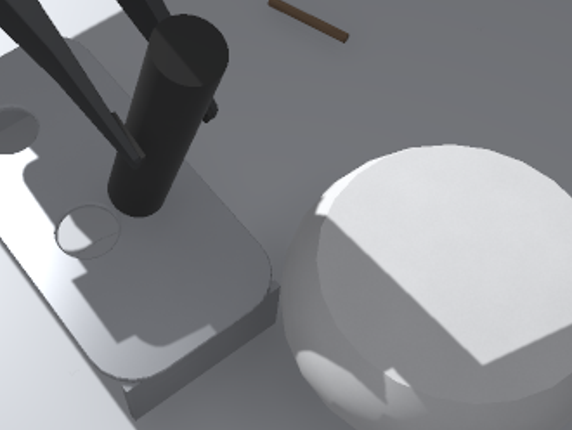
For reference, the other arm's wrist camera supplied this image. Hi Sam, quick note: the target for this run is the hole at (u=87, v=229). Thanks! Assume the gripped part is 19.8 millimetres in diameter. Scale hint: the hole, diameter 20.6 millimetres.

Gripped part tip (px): (136, 190)
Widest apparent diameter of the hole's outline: 63 px
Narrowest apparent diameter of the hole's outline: 53 px
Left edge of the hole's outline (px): (56, 236)
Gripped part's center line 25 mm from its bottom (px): (149, 157)
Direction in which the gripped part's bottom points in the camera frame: [-0.23, 0.27, 0.93]
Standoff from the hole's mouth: 3.0 mm
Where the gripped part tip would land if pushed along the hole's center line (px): (137, 194)
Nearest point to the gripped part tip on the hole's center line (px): (86, 225)
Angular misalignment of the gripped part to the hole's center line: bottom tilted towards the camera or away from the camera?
Away
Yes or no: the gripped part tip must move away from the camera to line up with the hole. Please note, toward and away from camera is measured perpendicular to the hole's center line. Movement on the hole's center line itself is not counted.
No
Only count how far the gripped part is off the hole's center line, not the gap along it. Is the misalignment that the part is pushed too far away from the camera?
Yes
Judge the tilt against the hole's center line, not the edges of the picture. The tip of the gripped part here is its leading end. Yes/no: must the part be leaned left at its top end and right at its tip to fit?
yes
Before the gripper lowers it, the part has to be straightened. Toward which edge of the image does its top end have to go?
Left
